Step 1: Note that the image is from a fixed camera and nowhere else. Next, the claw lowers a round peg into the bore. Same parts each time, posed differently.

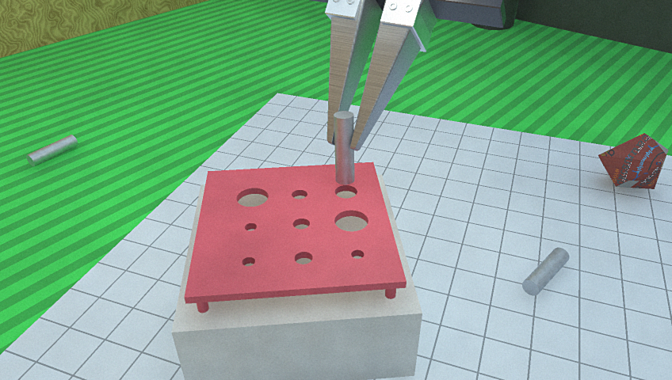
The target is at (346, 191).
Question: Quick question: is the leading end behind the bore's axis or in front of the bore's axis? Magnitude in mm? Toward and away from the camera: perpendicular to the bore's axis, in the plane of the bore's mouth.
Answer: 6 mm behind
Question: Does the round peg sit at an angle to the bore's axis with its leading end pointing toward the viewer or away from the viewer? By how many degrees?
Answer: 5° toward

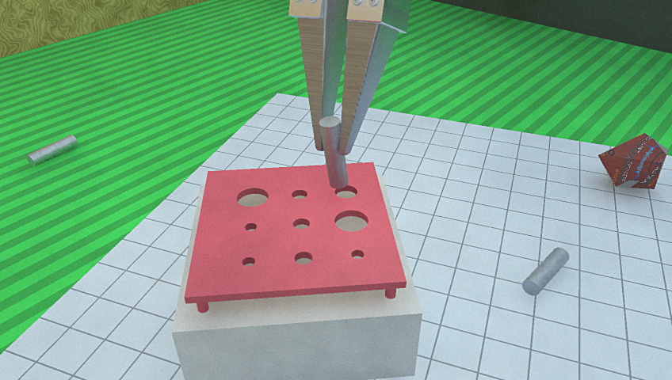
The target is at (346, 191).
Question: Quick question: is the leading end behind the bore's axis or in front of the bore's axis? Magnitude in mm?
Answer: 1 mm in front
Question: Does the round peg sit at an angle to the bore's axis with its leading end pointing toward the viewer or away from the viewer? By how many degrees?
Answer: 4° away

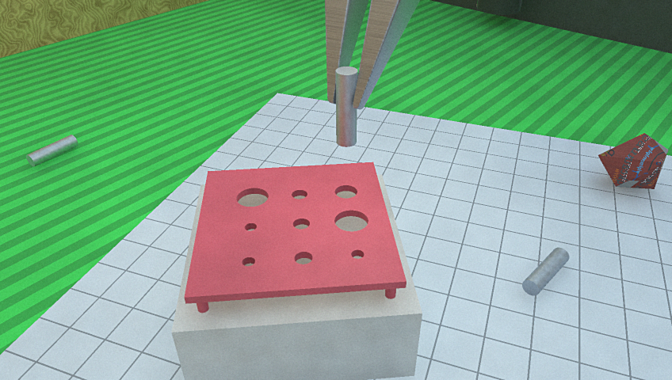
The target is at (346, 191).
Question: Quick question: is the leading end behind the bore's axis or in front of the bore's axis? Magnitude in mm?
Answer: 0 mm
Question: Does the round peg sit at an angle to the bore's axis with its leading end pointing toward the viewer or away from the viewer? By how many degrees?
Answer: 0°

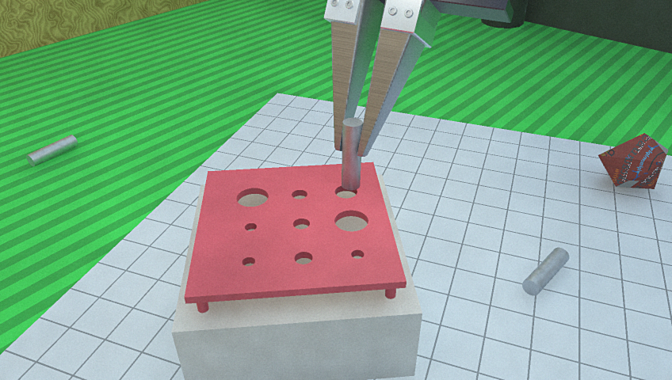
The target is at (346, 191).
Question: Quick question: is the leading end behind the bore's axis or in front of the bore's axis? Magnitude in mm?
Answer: 6 mm behind
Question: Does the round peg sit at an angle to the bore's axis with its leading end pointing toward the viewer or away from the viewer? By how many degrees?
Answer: 2° toward

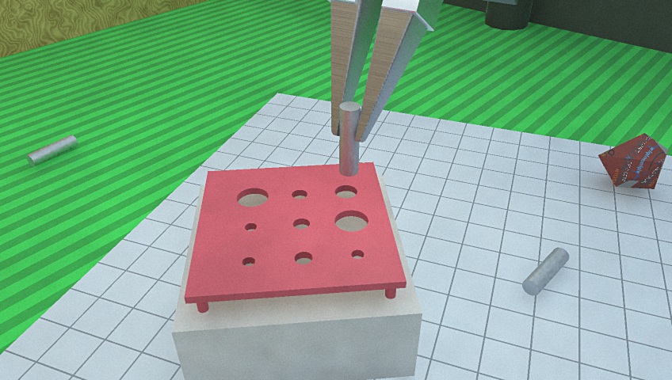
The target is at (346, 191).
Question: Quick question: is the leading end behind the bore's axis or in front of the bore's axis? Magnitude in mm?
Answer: 3 mm behind
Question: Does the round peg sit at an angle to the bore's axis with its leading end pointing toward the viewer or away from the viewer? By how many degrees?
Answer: 0°

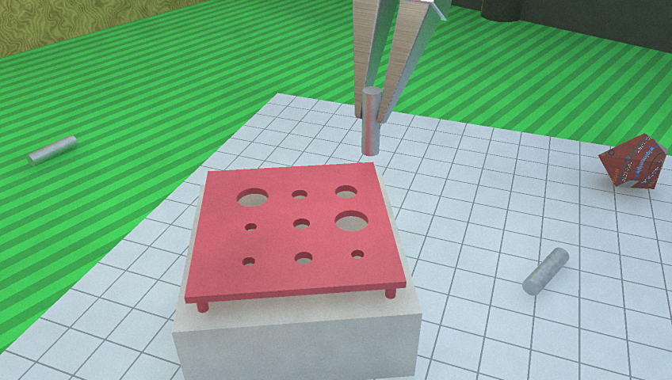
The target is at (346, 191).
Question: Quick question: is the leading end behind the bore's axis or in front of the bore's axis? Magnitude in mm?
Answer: 29 mm behind
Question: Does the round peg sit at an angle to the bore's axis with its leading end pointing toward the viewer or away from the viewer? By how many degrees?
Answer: 0°
